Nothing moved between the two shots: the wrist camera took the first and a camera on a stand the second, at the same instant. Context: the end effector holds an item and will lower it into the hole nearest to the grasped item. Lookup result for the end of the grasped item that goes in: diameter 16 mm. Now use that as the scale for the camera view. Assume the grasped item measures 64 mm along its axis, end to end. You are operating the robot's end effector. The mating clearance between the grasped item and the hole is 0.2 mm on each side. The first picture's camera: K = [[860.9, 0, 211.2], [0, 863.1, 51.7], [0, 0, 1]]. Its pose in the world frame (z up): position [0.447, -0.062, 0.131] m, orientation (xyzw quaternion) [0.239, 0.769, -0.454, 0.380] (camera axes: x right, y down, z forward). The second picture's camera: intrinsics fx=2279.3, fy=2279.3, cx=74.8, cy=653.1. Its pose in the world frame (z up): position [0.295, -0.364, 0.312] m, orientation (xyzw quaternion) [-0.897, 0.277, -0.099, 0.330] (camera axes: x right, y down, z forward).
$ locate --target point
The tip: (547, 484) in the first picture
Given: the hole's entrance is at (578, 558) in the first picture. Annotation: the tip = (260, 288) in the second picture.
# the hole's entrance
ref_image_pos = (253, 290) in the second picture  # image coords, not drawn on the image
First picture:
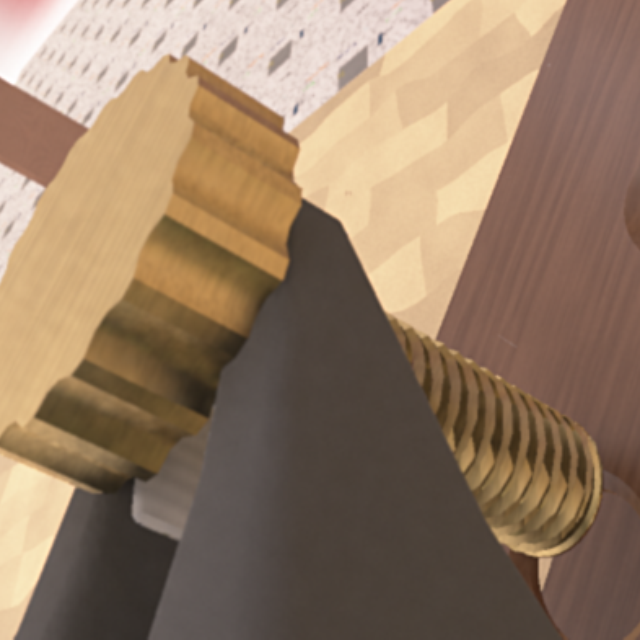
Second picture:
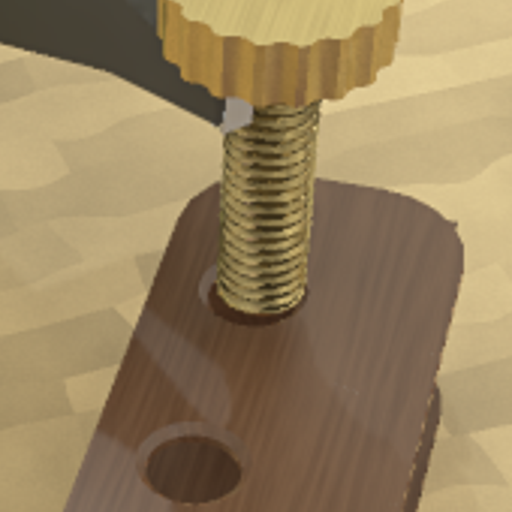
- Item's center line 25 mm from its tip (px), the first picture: (385, 398)
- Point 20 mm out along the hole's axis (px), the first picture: (450, 493)
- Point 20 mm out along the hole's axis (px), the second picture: (259, 201)
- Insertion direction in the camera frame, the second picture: [0.01, 0.65, 0.76]
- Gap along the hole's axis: 5 mm
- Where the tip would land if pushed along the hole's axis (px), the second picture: (258, 311)
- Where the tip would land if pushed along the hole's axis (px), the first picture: (579, 501)
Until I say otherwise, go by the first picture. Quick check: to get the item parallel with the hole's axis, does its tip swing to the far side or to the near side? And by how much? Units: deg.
0.2° to the near side
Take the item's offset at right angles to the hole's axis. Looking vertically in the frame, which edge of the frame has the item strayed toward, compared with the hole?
The top edge
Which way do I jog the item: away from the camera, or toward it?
toward
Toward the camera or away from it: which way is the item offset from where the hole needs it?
Away
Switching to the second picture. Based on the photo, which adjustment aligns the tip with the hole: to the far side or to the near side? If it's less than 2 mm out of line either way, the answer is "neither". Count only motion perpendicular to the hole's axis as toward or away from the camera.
Far side
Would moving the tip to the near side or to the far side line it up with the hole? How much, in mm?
6 mm to the far side
